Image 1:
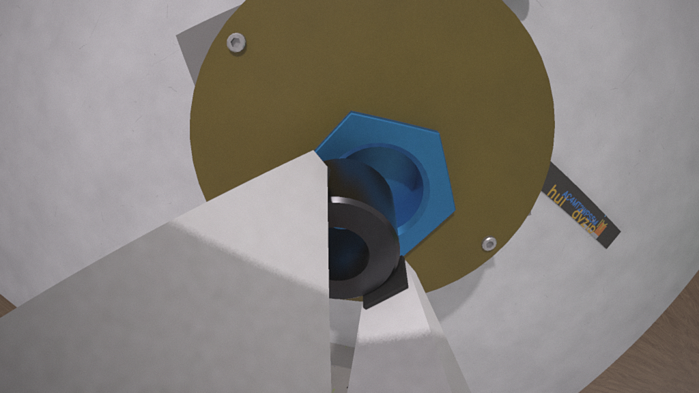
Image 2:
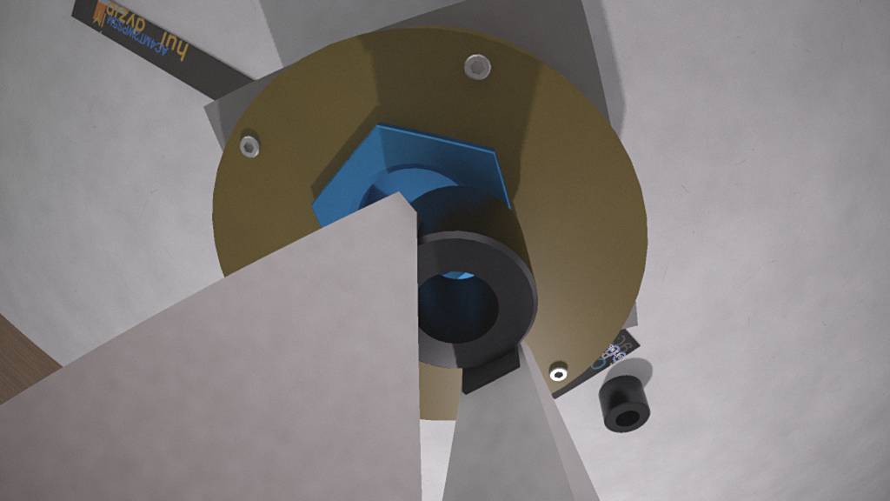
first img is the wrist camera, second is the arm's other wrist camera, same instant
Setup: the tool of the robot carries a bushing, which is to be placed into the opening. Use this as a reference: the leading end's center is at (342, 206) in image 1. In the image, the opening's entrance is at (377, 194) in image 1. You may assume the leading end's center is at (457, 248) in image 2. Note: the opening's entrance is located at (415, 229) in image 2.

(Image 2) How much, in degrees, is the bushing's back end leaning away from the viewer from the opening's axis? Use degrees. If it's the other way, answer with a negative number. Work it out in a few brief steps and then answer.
If it were straight, the bushing would be seen about 29° from end-on
It's seen about 27° from end-on
Its back end leans 29 - 27 = 2° toward the viewer, so its leading end points away from the viewer
Answer: -2
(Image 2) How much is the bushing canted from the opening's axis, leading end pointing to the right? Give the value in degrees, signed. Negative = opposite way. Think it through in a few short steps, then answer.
Leading end at (457, 248)
20 mm back along its center line: (456, 291)
If it were straight, that would be at (451, 293)
The difference has a component of 3.8 px to the right
At about 4.62 px/mm, that's 3.8 / 4.62 = 0.8 mm
Its back end leans asin(0.8 / 20) = 2° that way, so its leading end points to the left
Answer: -2
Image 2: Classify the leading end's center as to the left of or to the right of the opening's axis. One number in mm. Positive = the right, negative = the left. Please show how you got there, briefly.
Leading end at (457, 248), opening at (415, 229)
Gap along the axis ≈ 9.5 mm
Pushed straight in, it lands at (460, 232)
Its miss has a component of 43.9 px to the right
Scale that way ≈ 3.66 px/mm
Offset = 43.9 / 3.66 = 12.0 mm
Answer: 12.0
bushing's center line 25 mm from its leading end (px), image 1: (336, 251)
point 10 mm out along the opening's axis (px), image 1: (379, 207)
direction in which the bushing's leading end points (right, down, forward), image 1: [0.04, -0.46, 0.89]
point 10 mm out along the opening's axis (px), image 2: (409, 247)
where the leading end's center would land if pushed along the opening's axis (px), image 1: (342, 194)
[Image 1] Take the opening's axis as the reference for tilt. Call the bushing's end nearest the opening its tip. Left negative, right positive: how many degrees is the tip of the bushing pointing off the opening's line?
3°
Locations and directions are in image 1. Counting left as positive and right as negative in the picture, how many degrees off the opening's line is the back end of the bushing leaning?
3°
